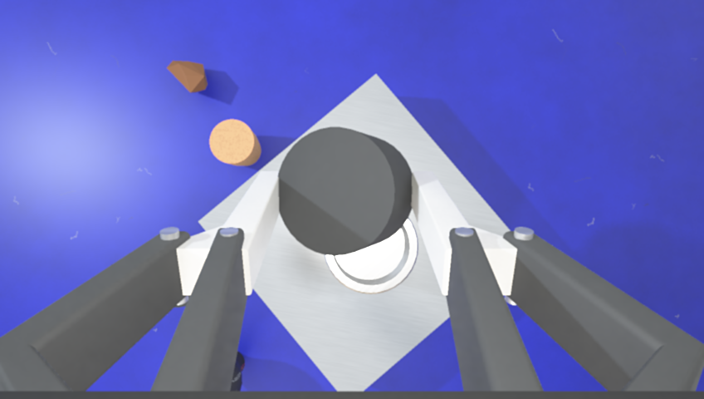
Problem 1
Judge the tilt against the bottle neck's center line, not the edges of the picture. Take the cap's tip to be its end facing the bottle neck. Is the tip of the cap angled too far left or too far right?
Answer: Too far right

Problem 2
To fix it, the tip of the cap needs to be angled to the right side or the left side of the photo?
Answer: It needs to be angled to the left side.

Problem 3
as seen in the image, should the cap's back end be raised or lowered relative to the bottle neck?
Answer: it should be raised.

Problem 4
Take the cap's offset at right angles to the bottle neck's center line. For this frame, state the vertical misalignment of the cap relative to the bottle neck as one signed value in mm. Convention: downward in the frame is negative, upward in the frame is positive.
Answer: +22.6 mm

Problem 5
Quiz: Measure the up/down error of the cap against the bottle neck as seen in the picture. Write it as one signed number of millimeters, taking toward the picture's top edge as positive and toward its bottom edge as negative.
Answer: +22.6 mm

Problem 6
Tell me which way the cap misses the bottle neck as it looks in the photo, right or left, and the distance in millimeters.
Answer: Left, 4.4 millimeters

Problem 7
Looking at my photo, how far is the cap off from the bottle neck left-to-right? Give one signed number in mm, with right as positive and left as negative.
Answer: -4.4 mm

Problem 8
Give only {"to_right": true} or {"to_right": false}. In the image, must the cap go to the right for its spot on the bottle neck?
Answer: {"to_right": true}
